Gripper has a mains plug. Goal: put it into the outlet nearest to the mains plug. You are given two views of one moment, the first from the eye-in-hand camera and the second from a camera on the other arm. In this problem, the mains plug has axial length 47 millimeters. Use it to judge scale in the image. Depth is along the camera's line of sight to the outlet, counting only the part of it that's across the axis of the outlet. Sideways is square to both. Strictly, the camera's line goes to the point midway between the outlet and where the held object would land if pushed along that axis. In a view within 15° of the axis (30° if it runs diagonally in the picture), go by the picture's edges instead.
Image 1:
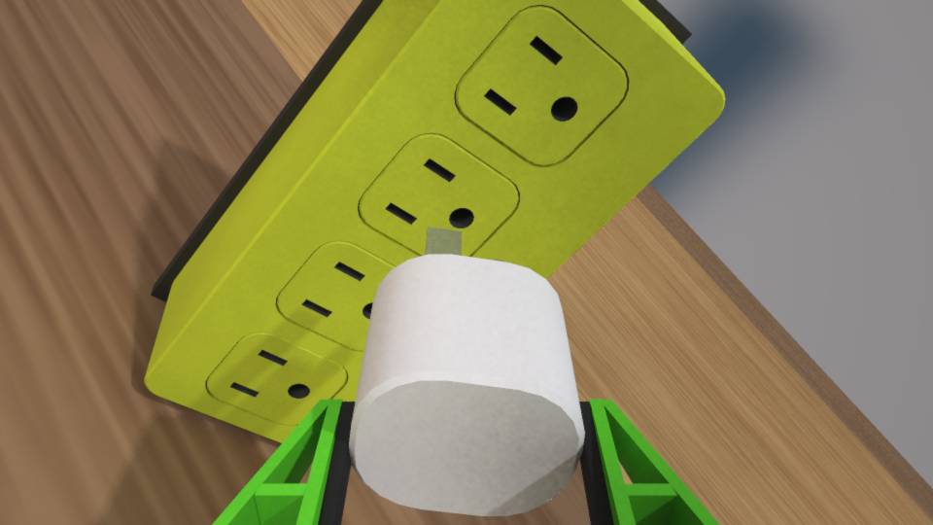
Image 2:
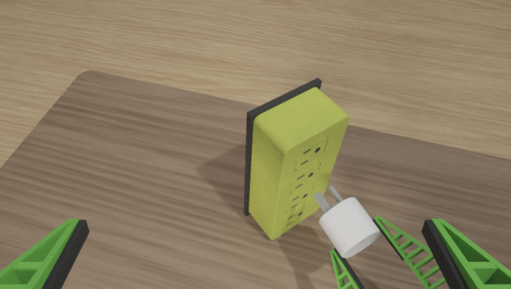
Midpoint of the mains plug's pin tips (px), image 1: [466, 263]
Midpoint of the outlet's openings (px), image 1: [439, 204]
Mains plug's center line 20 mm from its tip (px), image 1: [466, 329]
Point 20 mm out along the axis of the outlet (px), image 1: [450, 264]
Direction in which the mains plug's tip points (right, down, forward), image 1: [0.00, -0.54, 0.84]
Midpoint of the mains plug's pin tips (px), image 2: [324, 191]
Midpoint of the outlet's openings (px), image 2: [305, 178]
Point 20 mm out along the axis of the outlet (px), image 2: [322, 197]
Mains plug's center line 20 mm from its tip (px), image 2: [339, 213]
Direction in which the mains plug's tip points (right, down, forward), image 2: [-0.45, -0.71, 0.54]
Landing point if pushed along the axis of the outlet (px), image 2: [309, 175]
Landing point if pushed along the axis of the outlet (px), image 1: [455, 212]

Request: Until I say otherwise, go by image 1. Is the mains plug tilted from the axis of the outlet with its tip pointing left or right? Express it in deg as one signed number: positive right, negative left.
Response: +6.2

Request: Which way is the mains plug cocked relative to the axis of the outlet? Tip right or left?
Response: Right

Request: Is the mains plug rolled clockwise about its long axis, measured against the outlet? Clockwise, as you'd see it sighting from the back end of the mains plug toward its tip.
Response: No

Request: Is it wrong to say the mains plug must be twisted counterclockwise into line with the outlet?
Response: Yes

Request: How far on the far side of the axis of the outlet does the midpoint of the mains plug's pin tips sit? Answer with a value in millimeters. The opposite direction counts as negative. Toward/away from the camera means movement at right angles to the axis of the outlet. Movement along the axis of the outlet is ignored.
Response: +2.7

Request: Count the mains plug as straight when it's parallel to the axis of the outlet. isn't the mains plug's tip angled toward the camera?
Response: no

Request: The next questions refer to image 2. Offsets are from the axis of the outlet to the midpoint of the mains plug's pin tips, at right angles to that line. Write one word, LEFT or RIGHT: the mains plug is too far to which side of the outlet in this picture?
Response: RIGHT

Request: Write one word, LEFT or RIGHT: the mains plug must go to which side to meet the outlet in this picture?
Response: LEFT

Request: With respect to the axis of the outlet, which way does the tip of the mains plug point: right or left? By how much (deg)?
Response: 7.8° right

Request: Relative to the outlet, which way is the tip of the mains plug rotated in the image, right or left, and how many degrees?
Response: Right, 7.8 degrees
